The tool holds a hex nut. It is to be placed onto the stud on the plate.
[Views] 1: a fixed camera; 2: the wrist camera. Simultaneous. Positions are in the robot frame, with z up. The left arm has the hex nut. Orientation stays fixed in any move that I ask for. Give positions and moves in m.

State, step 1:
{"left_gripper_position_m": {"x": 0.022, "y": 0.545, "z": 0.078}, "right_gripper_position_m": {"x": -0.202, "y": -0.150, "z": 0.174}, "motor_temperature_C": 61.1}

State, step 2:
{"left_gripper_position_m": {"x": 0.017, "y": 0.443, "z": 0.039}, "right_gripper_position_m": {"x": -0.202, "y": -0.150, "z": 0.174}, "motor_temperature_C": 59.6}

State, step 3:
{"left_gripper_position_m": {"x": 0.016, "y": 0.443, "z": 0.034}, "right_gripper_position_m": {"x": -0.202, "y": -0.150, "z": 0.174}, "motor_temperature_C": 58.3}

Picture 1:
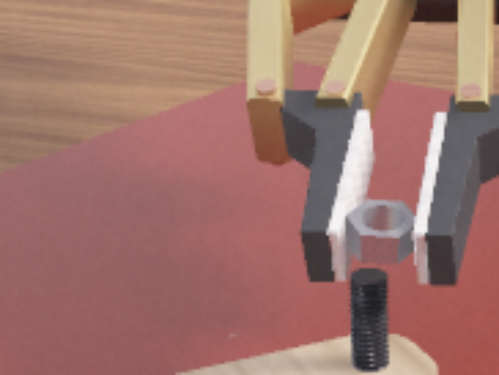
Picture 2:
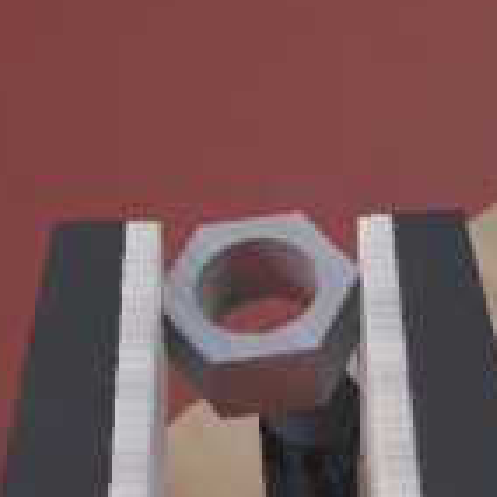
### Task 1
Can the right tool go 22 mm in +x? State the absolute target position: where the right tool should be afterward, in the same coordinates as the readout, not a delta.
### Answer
{"x": -0.180, "y": -0.150, "z": 0.174}

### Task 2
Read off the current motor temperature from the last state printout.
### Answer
58.3 C
